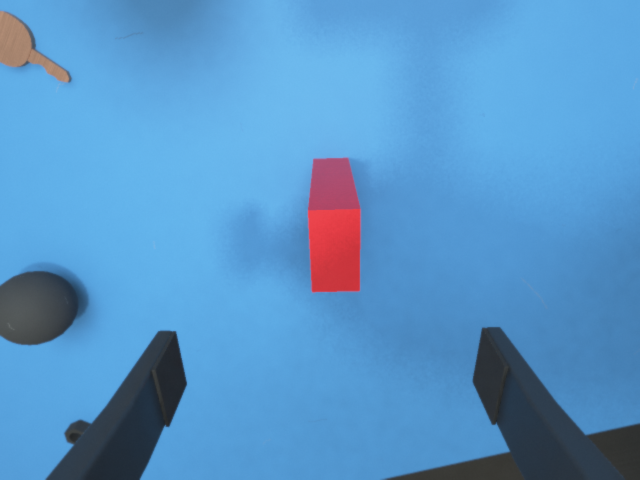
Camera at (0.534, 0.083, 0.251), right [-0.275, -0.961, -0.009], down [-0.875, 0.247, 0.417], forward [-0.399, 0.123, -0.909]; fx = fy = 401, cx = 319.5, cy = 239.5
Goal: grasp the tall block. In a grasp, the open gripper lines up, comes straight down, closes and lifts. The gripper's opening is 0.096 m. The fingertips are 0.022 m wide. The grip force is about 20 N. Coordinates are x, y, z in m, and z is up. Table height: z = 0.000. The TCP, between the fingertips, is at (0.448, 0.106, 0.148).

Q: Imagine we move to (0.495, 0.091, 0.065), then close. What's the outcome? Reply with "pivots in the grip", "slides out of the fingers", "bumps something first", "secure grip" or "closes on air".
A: closes on air

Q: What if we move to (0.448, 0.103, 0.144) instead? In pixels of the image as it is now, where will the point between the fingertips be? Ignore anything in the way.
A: (338, 346)

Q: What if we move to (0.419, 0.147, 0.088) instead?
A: (264, 335)
